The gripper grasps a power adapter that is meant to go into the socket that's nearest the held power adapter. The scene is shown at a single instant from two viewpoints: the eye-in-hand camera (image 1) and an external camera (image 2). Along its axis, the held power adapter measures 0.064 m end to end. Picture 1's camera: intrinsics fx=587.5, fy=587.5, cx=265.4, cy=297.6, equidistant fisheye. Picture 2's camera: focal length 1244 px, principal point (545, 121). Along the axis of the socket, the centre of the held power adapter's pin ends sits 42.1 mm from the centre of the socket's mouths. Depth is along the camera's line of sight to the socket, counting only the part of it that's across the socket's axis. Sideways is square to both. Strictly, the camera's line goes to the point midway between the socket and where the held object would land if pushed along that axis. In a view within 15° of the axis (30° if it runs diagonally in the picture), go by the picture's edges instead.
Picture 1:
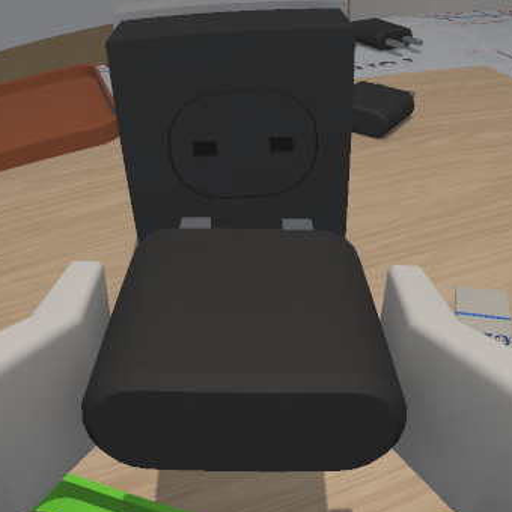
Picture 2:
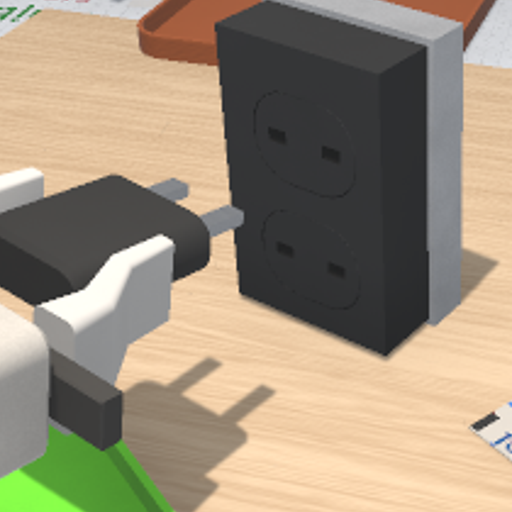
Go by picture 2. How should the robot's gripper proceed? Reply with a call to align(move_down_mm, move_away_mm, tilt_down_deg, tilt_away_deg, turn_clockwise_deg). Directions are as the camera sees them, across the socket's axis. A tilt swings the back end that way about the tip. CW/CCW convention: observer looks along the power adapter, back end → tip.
align(0.7, 0.6, 7, 4, -4)
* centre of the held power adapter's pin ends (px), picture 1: (246, 225)
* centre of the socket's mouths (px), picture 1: (243, 146)
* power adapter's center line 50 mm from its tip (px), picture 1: (244, 369)
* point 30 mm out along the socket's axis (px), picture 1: (245, 201)
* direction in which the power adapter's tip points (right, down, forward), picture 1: [-0.02, -0.53, 0.85]
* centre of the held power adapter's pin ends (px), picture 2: (209, 200)
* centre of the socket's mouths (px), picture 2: (303, 145)
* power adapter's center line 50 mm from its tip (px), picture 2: (66, 256)
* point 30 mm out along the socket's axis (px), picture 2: (238, 185)
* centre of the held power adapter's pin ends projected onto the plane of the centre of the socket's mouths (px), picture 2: (303, 143)
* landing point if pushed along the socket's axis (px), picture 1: (242, 143)
